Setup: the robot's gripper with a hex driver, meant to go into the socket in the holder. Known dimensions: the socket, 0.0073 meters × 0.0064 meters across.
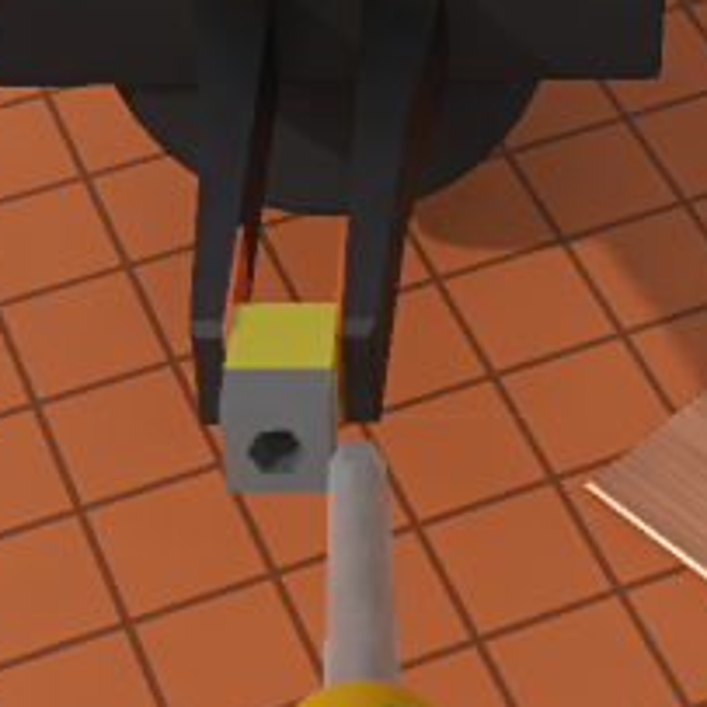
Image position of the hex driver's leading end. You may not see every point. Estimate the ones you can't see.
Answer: [357, 463]
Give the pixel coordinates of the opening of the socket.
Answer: [276, 452]
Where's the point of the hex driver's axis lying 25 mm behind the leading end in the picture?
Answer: [358, 531]
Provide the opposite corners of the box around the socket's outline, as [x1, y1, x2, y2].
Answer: [247, 430, 306, 474]
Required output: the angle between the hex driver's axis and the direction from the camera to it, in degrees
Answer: 16.9 degrees
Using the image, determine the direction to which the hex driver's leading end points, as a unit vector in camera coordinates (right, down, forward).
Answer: [-0.05, -0.37, 0.93]
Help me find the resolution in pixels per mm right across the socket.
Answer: 8.4
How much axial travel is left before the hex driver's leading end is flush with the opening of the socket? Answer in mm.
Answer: 2.1 mm
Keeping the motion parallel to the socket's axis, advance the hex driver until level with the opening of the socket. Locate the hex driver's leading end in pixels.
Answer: [358, 452]
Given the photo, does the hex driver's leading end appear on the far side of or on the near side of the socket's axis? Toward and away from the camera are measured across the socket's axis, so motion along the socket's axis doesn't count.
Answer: Near side
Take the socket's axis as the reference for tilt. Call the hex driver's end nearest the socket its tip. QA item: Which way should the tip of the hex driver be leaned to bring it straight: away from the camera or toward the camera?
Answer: The tip should be leaned 19.9° toward the camera.
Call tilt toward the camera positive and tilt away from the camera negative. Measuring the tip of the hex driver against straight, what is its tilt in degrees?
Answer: -19.9°
